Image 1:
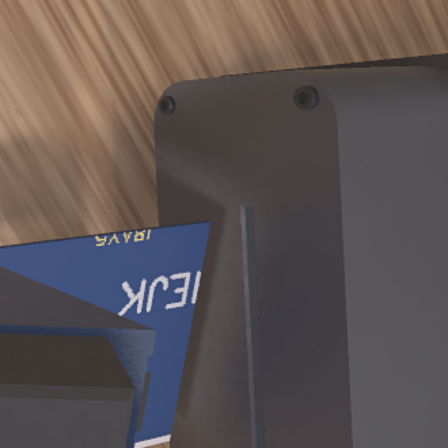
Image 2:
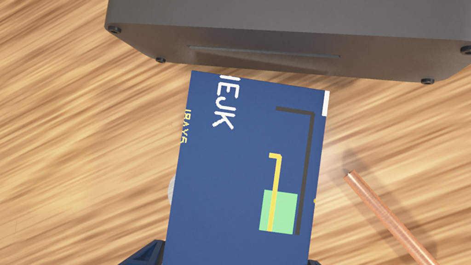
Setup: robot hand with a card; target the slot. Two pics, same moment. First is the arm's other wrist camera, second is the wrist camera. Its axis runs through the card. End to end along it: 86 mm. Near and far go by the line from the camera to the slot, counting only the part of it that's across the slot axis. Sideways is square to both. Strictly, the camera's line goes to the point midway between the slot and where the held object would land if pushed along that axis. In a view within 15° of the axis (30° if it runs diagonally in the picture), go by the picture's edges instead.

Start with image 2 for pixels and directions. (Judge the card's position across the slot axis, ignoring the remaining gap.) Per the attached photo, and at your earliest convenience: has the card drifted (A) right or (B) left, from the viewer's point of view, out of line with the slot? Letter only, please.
A
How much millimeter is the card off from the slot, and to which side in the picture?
2.1 mm to the right
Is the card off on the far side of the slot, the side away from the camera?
Yes
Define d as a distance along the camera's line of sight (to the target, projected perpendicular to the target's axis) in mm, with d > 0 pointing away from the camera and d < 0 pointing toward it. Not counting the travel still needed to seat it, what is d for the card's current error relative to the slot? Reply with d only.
8.7
